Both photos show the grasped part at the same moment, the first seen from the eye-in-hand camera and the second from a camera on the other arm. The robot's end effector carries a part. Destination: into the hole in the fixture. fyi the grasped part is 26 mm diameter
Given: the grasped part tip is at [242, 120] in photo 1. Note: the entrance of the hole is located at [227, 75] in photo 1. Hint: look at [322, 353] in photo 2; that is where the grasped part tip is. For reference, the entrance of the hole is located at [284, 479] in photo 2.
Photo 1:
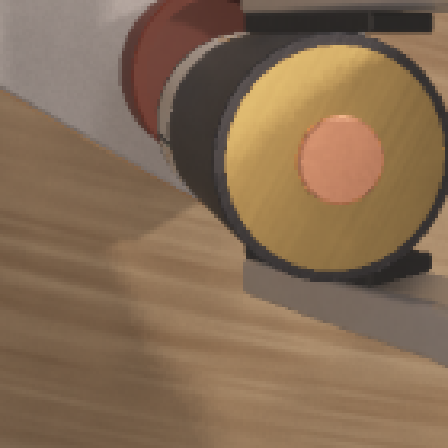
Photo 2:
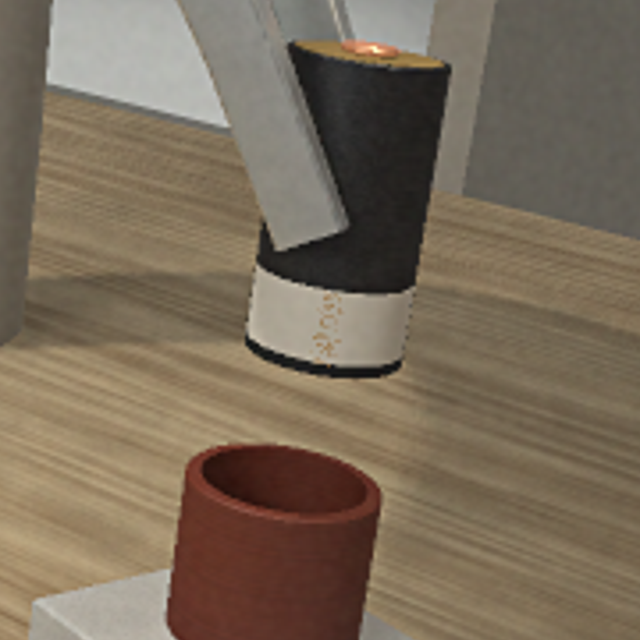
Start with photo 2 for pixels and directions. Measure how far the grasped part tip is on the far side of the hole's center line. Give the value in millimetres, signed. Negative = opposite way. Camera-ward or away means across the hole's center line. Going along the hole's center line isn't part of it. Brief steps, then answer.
Tip at [322, 353], hole at [284, 479]
Gap along the axis ≈ 20.8 mm
Pushed straight in, it lands at [304, 470]
Its miss has a component of 11.5 px away from the camera
Scale that way ≈ 2.18 px/mm
Offset = 11.5 / 2.18 = 5.3 mm
=> 5.3

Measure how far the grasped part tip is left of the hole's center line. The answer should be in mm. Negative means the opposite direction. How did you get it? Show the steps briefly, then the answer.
Tip at [322, 353], hole at [284, 479]
Gap along the axis ≈ 20.8 mm
Pushed straight in, it lands at [304, 470]
Its miss has a component of 18.4 px right
Scale that way ≈ 6.06 px/mm
Offset = 18.4 / 6.06 = 3.0 mm
=> -3.0

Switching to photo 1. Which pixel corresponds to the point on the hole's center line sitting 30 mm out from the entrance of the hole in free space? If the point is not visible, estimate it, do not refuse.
[266, 83]

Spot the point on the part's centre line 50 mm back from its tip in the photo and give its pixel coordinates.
[338, 159]

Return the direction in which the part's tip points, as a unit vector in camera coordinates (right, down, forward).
[-0.27, 0.00, 0.96]

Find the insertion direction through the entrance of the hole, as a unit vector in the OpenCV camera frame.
[-0.27, 0.00, 0.96]

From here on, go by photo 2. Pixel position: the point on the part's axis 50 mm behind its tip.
[369, 53]

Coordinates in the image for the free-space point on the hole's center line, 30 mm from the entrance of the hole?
[310, 306]

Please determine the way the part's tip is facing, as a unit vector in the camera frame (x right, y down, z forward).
[-0.13, 0.96, 0.25]

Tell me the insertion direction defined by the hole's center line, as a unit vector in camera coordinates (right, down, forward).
[-0.13, 0.96, 0.25]

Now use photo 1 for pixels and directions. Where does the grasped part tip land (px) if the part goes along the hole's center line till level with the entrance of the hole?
[218, 110]

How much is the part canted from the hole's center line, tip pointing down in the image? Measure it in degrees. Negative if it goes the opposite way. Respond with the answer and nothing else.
0
